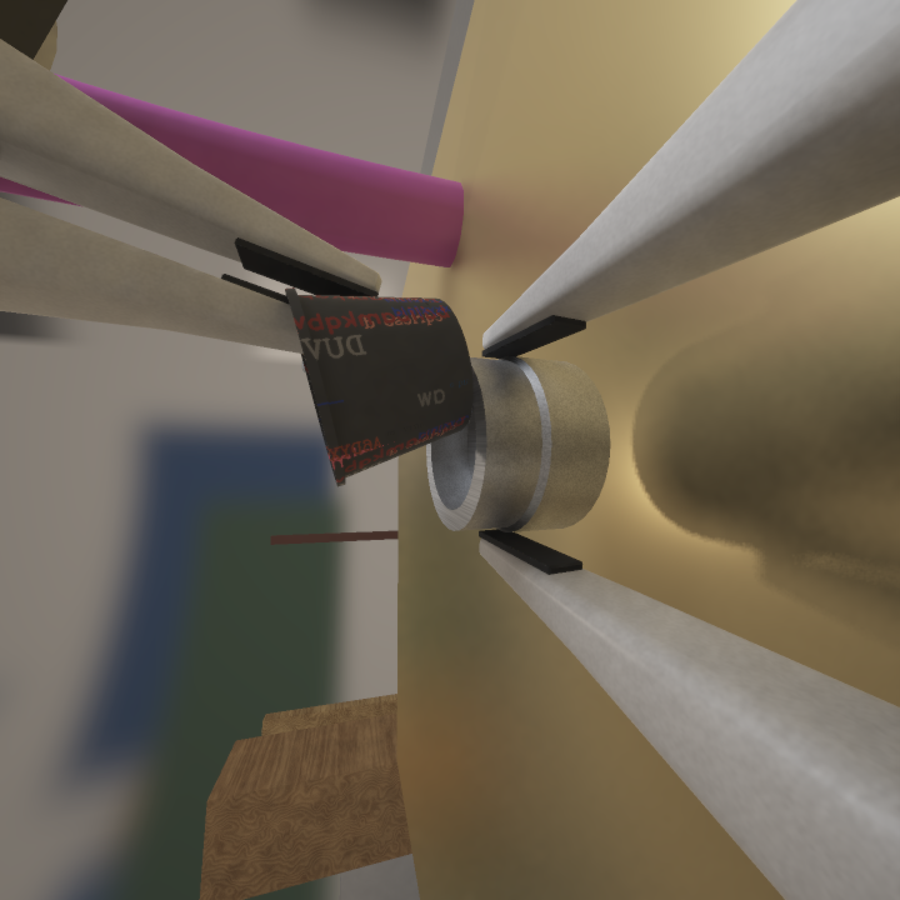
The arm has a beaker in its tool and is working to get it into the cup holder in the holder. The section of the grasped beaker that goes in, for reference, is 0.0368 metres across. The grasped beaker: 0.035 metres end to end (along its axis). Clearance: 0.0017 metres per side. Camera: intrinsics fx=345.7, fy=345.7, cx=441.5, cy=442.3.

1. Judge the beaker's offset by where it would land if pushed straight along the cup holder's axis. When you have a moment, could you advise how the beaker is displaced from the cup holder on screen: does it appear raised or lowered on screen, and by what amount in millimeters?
Raised, 22 mm

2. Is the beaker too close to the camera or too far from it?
Too close

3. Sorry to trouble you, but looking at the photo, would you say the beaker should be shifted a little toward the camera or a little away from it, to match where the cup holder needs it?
away

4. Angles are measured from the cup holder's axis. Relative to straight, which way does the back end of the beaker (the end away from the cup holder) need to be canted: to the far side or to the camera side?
Far side

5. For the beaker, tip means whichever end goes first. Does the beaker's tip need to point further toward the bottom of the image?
Yes
